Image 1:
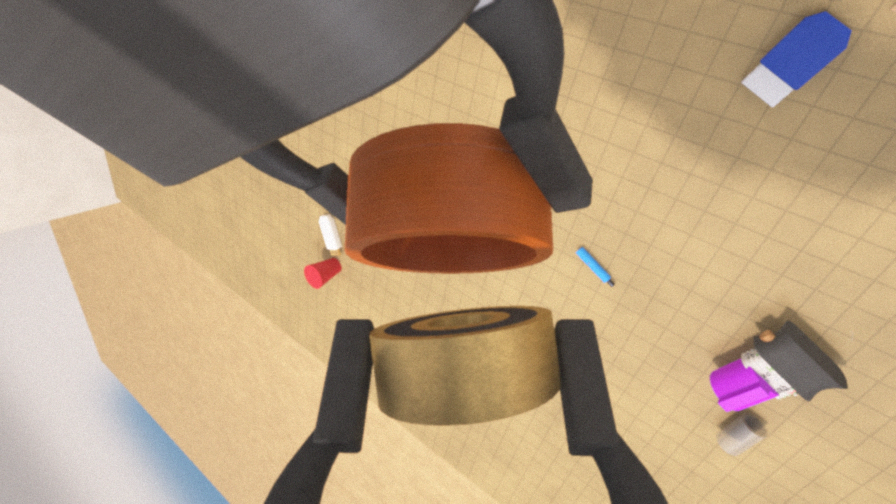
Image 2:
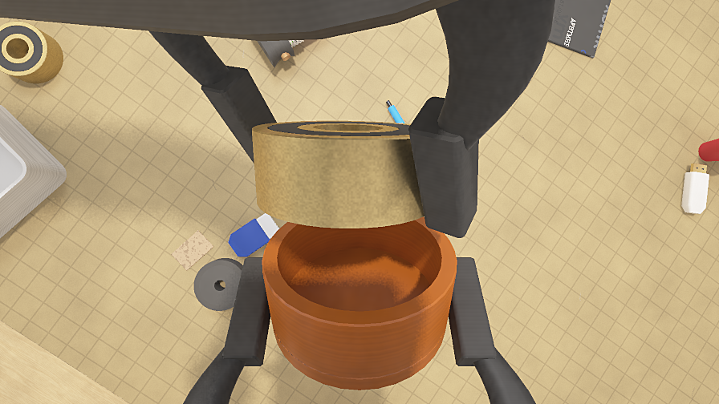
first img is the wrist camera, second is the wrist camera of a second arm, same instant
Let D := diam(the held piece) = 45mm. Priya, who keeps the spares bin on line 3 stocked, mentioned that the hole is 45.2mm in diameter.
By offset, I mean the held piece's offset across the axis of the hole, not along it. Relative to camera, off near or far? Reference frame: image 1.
Near
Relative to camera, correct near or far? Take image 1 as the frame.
Far
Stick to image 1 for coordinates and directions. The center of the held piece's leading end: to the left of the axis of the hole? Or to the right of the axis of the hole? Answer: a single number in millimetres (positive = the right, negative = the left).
2.9
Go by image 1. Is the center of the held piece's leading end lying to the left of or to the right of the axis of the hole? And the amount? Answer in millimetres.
Right, 2.9 mm
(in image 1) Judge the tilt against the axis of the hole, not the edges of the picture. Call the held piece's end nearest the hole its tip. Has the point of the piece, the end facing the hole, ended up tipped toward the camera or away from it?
Toward the camera
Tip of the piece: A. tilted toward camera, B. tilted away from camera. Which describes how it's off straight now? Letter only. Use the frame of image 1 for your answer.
A
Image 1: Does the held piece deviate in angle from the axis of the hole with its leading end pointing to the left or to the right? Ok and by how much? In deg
Left, 7°
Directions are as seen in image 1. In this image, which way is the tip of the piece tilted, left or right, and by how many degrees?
Left, 7 degrees
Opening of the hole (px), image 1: (448, 257)
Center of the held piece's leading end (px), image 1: (460, 320)
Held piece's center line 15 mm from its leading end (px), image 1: (467, 379)
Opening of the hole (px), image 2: (359, 248)
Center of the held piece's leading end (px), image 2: (347, 196)
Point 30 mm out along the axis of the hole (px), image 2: (359, 147)
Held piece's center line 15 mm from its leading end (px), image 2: (348, 137)
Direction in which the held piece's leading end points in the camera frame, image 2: [-0.02, 0.96, 0.29]
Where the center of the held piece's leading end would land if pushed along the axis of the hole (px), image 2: (348, 247)
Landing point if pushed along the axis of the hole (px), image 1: (460, 256)
